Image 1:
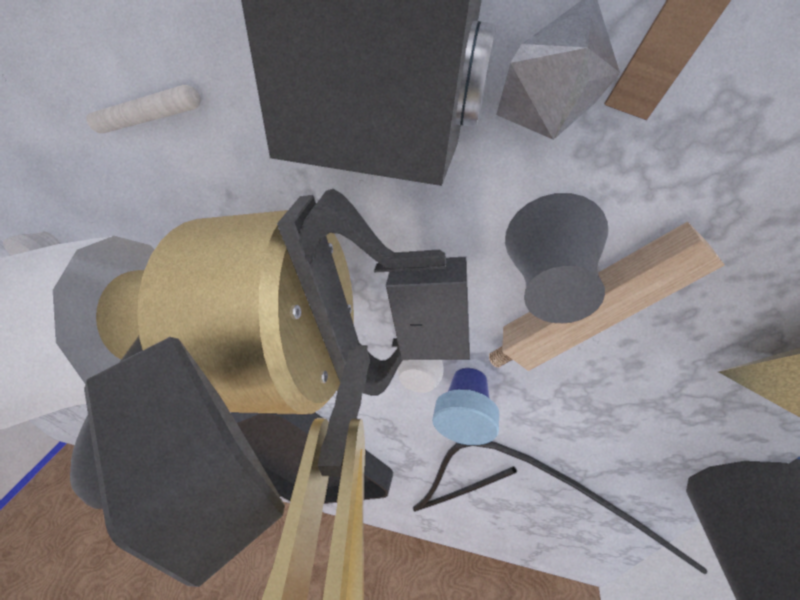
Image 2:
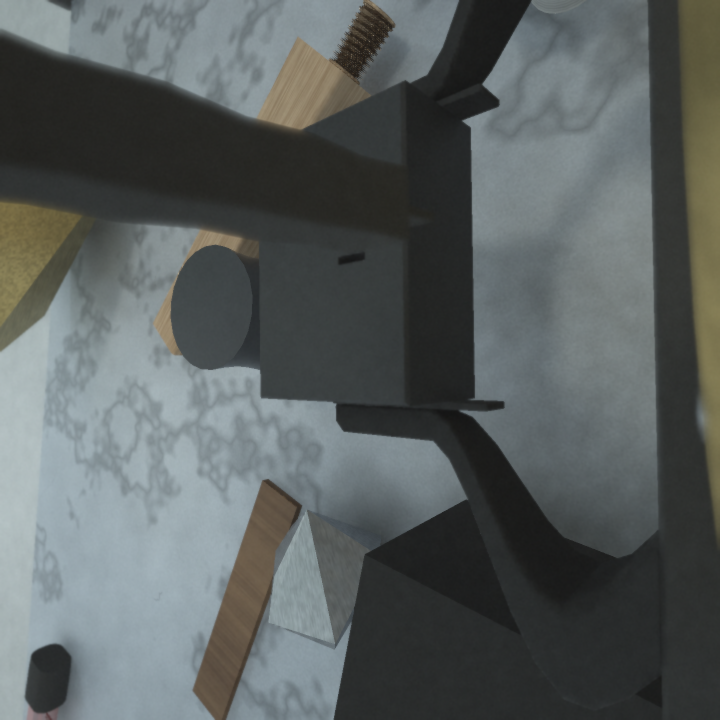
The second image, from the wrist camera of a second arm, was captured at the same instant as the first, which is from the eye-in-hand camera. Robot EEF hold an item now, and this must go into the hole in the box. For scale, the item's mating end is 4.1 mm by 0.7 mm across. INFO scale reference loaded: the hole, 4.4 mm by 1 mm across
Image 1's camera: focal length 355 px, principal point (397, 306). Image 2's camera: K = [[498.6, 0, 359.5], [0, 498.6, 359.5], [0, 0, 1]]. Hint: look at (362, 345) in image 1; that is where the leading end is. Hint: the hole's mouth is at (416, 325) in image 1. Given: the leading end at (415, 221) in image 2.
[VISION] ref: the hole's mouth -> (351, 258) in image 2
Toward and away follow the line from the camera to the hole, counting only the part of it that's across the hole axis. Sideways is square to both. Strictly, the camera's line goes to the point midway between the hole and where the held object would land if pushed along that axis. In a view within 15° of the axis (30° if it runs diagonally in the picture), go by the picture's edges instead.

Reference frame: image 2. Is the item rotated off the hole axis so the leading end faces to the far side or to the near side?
Near side
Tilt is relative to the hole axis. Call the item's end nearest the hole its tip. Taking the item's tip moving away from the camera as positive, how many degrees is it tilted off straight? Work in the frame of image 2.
-2°
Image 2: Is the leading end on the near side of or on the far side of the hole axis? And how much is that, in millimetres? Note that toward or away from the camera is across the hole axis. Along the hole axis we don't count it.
17.1 mm to the near side
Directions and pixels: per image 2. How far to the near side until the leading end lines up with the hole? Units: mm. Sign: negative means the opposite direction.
-17.1
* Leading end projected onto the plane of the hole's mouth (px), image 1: (368, 323)
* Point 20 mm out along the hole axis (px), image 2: (211, 225)
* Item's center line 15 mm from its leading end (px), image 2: (269, 187)
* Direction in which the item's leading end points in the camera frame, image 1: [0.09, -0.59, 0.80]
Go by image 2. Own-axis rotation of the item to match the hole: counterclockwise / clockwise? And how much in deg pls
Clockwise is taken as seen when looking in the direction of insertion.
2° counterclockwise
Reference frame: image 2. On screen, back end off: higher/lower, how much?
Lower, 4°
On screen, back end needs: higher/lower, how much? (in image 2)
Higher, 4°
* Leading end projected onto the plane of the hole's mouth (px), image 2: (480, 245)
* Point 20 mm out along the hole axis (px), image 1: (410, 366)
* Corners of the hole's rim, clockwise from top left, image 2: (338, 256), (364, 251), (364, 259), (338, 264)
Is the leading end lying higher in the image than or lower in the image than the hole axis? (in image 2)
Higher
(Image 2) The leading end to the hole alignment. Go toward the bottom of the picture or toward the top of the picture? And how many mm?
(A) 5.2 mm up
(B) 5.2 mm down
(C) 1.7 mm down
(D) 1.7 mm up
B
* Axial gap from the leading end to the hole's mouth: 11.7 mm
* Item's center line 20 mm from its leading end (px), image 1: (351, 390)
